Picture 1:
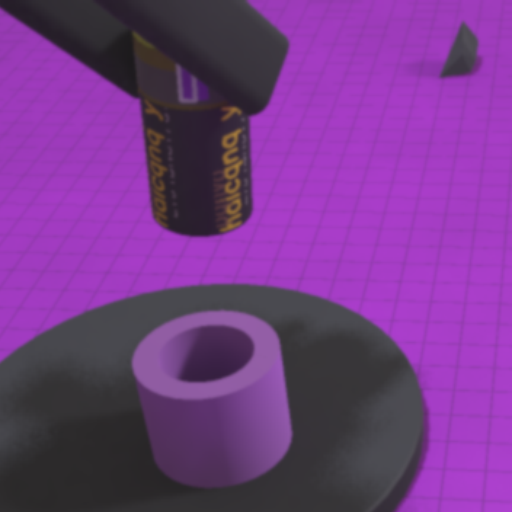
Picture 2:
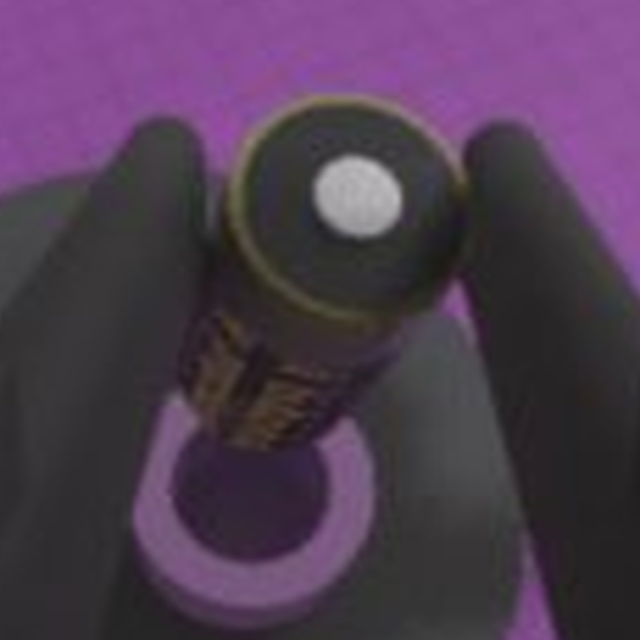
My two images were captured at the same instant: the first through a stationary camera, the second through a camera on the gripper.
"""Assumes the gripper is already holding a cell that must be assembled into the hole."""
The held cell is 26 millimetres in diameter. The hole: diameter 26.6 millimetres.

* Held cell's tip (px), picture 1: x=202, y=209
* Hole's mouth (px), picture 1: x=206, y=352
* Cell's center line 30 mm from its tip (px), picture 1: x=195, y=106
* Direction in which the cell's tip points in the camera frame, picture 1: [-0.07, 0.76, 0.64]
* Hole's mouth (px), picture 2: x=251, y=485
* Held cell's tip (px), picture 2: x=268, y=360
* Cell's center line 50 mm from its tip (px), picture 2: x=355, y=202
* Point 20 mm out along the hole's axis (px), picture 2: x=258, y=455
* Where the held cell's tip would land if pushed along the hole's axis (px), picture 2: x=252, y=440
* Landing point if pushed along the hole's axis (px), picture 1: x=224, y=338
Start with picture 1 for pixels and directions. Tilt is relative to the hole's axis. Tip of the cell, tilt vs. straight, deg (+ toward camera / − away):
-4°
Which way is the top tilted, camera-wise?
Toward the camera.
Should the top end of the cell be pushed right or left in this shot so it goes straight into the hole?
Left.
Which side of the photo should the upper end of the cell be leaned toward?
The left.
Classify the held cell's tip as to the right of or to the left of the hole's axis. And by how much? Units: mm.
Right, 5.7 mm
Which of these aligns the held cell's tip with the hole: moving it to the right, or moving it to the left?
Left
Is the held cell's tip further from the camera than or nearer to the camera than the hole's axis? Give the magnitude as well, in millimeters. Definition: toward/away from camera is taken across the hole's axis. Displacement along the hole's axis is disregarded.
Further, 5.4 mm
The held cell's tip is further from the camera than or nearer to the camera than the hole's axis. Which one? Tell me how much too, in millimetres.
Further, 5.4 mm
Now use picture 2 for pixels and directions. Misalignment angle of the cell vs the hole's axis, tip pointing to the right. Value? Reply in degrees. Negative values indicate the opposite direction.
-6
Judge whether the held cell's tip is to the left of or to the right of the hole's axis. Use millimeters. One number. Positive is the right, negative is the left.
+0.1
